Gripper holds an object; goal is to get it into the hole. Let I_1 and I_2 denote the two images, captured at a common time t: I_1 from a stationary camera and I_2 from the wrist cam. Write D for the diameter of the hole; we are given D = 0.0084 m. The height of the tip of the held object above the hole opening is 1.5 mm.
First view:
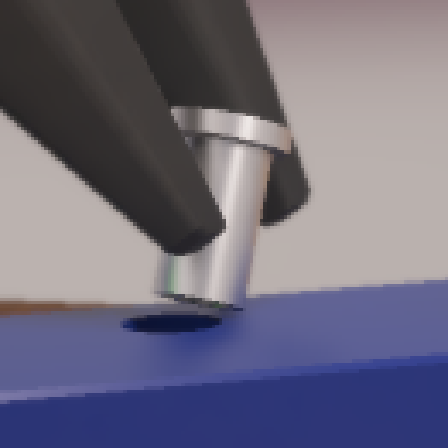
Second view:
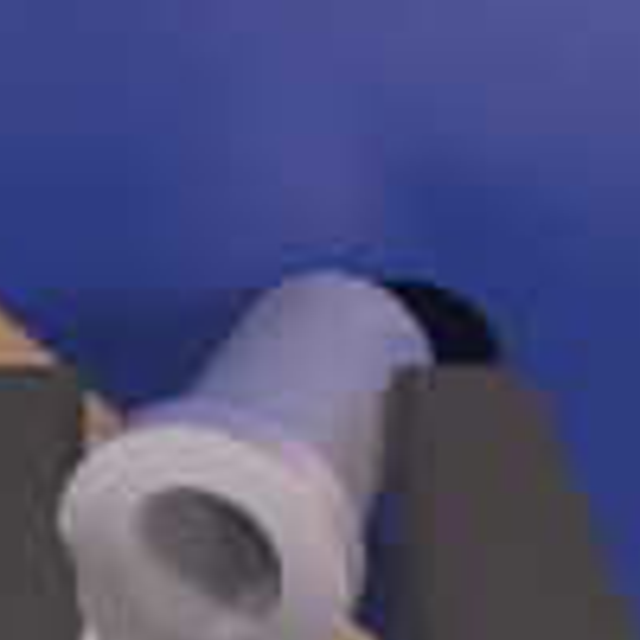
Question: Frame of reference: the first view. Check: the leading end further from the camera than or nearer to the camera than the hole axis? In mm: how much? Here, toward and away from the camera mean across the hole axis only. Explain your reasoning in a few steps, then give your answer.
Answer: The first view: leading end at (197, 301), hole at (170, 322)
The second view: leading end at (337, 364), hole at (396, 373)
Let g be the gap along the axis, d the offset away from the first view's camera, and s the offset to the right in the first view
s ≈ 2.4 mm
In the first view it looks 1.8 mm out along the axis: 0.98 g + 0.19 d = 1.8
In the second view it looks -2.3 mm across the axis (right is positive): -0.92 d - 0.39 s = -2.3
Solving: g = 1.5 mm, d = 1.5 mm
Final answer: further, 1.5 mm

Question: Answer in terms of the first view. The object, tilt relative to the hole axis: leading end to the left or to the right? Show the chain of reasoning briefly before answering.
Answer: Leading end at (197, 301)
10 mm back along its center line: (218, 189)
If it were straight, that would be at (193, 187)
The difference has a component of 25.7 px to the right
At about 11.51 px/mm, that's 25.7 / 11.51 = 2.2 mm
Its back end leans asin(2.2 / 10) = 13° that way, so its leading end points to the left
Final answer: left

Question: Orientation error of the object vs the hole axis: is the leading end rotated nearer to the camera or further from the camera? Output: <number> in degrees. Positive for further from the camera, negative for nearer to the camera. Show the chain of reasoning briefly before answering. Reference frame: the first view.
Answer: If it were straight, the object would be seen about 79° from end-on
It's seen about 95° from end-on
Its back end leans 95 - 79 = 16° further from the camera, so its leading end points nearer to the camera
Final answer: -16
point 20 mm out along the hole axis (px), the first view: (161, 94)
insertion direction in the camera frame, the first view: [0.05, 0.99, 0.10]
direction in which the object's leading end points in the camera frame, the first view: [-0.20, 0.97, -0.14]
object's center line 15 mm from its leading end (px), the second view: (209, 550)
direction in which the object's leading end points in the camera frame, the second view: [0.33, -0.34, 0.88]
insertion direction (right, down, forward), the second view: [0.00, -0.43, 0.90]
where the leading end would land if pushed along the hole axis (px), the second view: (336, 344)
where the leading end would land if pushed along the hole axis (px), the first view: (198, 318)
